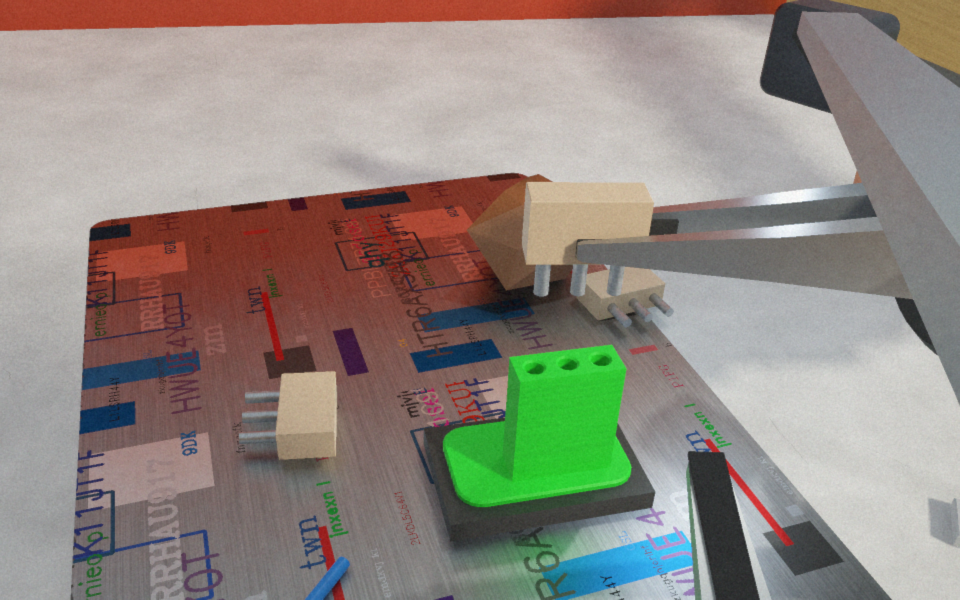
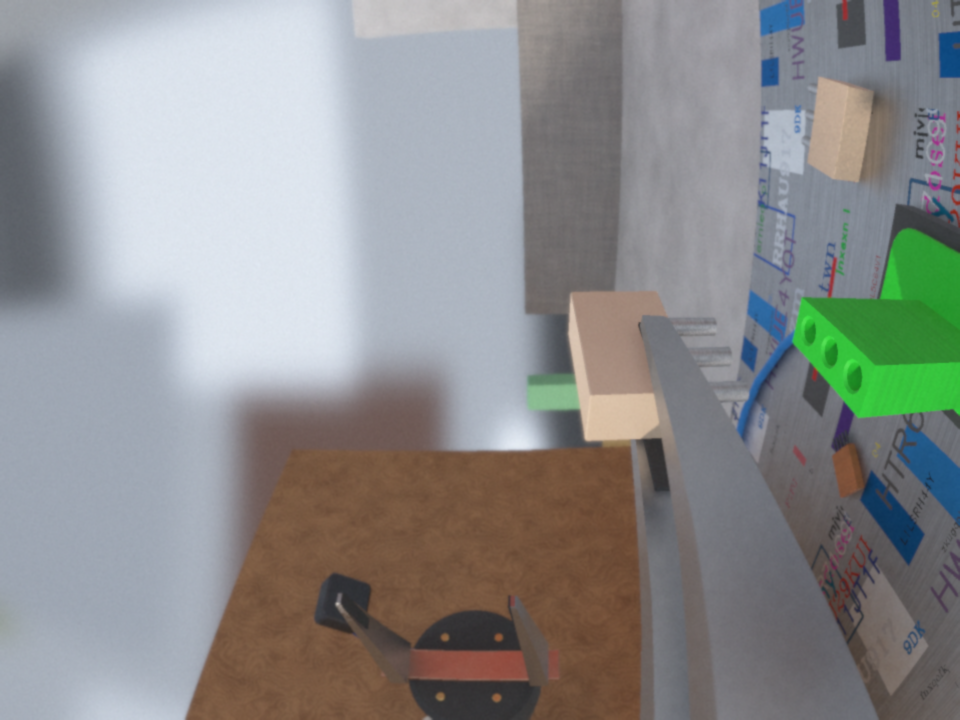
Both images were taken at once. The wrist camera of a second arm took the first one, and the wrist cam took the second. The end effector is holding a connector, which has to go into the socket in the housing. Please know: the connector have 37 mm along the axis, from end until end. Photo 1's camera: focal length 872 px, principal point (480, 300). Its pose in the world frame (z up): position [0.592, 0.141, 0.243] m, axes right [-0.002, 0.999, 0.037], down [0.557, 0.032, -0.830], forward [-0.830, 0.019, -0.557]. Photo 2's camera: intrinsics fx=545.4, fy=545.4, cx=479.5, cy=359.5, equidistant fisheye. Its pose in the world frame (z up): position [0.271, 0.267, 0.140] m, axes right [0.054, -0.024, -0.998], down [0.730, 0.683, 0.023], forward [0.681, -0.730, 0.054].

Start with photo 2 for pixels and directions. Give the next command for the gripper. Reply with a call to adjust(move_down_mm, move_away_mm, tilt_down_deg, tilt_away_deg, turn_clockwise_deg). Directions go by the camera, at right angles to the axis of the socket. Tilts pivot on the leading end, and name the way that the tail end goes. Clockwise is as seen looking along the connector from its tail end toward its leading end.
adjust(-0.5, 0.1, 0, 0, -10)
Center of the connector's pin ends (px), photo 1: (577, 292)
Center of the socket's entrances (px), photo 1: (567, 362)
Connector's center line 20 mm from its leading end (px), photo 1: (583, 239)
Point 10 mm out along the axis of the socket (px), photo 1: (570, 339)
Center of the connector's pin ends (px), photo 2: (728, 356)
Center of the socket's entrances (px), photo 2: (829, 352)
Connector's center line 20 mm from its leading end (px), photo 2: (648, 358)
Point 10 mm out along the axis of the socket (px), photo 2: (797, 353)
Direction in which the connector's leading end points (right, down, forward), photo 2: [1.00, -0.02, -0.06]
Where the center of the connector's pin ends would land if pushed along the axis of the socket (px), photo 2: (829, 354)
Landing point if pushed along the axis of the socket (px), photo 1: (568, 363)
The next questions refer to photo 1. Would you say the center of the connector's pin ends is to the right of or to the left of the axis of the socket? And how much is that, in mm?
Right, 0.4 mm
